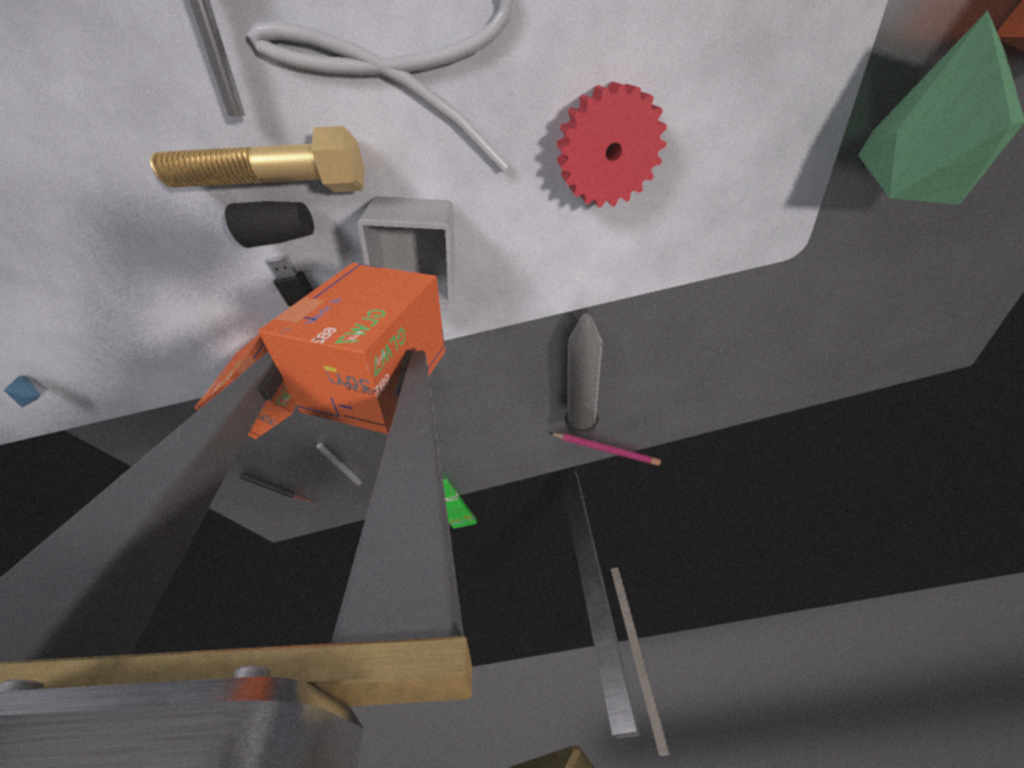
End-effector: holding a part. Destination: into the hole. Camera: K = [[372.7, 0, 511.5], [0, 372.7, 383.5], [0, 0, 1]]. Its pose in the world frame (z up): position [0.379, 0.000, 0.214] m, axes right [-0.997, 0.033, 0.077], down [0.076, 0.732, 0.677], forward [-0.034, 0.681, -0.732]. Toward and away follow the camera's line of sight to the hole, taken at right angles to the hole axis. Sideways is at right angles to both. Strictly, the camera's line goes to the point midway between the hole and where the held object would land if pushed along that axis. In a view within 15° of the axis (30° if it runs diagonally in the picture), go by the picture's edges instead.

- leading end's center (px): [401, 309]
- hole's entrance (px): [408, 265]
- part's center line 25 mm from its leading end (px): [373, 338]
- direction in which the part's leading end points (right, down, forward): [0.27, -0.64, 0.72]
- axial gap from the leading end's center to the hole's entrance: 39 mm
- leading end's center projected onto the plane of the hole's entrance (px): [411, 271]
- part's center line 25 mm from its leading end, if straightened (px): [393, 340]
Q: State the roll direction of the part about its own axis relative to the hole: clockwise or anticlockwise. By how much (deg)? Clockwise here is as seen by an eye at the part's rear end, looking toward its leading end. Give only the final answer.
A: anticlockwise, 3 degrees
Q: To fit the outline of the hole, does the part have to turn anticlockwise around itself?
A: no
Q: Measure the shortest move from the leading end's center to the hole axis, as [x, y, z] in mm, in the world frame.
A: [1.0, -3.3, 0.0]
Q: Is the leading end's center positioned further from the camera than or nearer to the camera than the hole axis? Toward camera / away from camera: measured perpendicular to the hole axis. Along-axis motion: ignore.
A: further
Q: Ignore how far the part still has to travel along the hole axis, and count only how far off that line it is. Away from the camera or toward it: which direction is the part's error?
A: Away from the camera.
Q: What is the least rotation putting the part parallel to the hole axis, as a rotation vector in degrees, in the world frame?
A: [-2, -20, 0]
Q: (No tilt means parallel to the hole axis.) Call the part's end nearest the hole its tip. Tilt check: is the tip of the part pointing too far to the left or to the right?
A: right
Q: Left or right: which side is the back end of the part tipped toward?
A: Left
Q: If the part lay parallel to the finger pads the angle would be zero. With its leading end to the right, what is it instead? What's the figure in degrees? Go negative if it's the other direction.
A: +19
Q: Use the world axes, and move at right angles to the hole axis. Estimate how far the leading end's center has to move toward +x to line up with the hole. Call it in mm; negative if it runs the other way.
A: +1
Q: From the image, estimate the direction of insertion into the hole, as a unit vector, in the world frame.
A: [0.00, 0.00, -1.00]
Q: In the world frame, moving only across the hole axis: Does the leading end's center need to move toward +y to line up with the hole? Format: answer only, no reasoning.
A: no
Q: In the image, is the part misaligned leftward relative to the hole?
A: No
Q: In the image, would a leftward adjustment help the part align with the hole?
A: Yes
